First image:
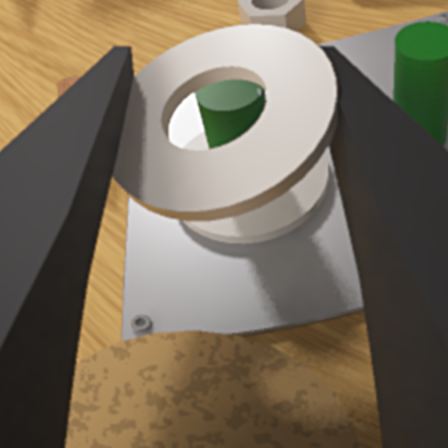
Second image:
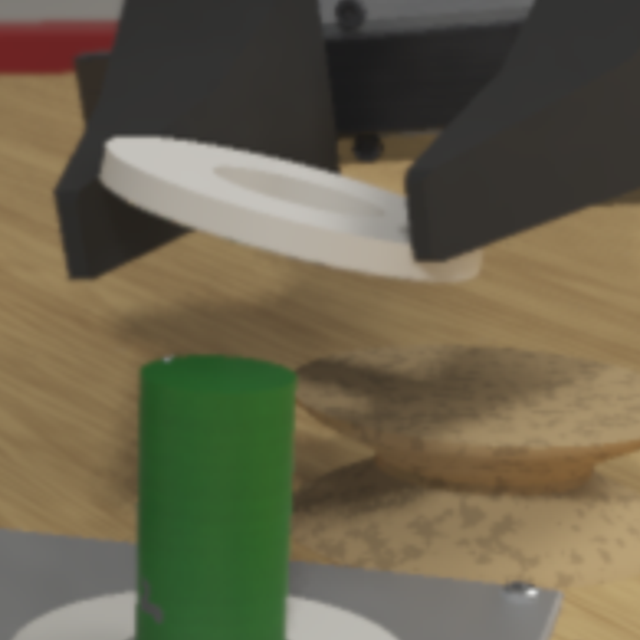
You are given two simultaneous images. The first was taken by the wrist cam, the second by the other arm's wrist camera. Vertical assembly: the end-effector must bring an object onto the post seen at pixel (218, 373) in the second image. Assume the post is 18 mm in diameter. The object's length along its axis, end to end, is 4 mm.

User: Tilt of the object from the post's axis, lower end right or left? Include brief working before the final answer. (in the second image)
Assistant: Lower end at x=291, y=224
10 mm back along its center line: x=310, y=144
If it were straight, that would be at x=294, y=142
The difference has a component of 16.1 px right
At about 8.26 px/mm, that's 16.1 / 8.26 = 1.9 mm
Its upper end leans asin(1.9 / 10) = 11° that way, so its lower end points left
=> Left

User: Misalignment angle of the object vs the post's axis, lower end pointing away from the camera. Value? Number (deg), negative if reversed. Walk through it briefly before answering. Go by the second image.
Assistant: If it were straight, the object would be seen about 80° from end-on
It's seen about 81° from end-on
Its upper end leans 81 - 80 = 1° away from the camera, so its lower end points toward the camera
=> -1

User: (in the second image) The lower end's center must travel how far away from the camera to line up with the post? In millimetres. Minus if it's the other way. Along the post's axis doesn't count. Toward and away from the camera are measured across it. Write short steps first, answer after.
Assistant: The second image: lower end at x=291, y=224, post at x=218, y=373
The first image: lower end at x=220, y=118, post at x=228, y=86
Let g be the gap along the axis, d the offset away from the second image's camera, and s the offset to the right in the second image
s ≈ 8.1 mm
In the second image it looks 18.6 mm out along the axis: 0.97 g + 0.24 d = 18.6
In the first image it looks -6.0 mm out along the axis: 0.77 g - 0.62 d - 0.13 s = -6.0
Solving: g = 13.2 mm, d = 24.3 mm
=> -24.3
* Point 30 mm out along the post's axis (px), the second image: x=225, y=108
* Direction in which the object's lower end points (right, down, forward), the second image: [-0.26, 0.92, 0.30]
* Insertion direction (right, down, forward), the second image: [-0.06, 0.94, 0.34]
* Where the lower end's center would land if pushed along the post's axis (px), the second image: x=287, y=329
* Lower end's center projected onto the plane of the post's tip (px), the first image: x=230, y=160

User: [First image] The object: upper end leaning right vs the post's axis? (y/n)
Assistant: No

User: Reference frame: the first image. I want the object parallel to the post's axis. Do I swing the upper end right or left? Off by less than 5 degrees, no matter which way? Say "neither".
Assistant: Right
